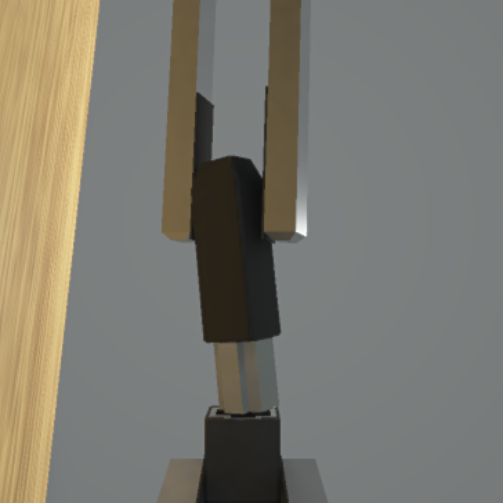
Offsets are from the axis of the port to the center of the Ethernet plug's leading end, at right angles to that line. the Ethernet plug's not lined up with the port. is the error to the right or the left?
to the right

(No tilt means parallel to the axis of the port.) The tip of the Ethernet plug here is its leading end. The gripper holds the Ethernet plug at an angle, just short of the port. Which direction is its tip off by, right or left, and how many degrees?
Right, 6 degrees

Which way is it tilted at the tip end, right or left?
right
